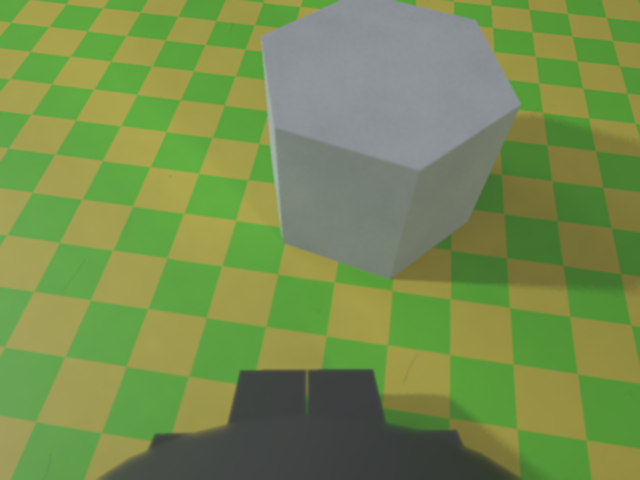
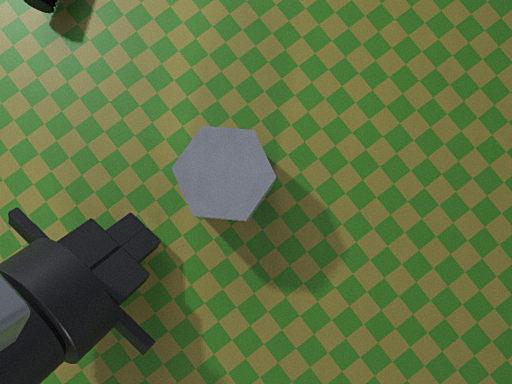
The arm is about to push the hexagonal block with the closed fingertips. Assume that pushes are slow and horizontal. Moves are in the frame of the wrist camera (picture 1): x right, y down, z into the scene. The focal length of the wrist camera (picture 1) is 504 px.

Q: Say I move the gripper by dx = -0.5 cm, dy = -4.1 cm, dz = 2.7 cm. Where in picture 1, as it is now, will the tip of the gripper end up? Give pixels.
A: (291, 200)

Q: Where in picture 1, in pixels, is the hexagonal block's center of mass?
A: (374, 137)

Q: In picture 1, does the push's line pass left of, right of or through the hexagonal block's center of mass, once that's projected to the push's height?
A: Left of it

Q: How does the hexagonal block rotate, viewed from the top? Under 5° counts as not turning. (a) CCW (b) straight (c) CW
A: c

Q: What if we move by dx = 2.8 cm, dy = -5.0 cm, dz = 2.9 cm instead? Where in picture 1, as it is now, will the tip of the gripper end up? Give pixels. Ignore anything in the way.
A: (412, 169)

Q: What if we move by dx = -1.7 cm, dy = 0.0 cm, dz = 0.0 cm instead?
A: (226, 384)
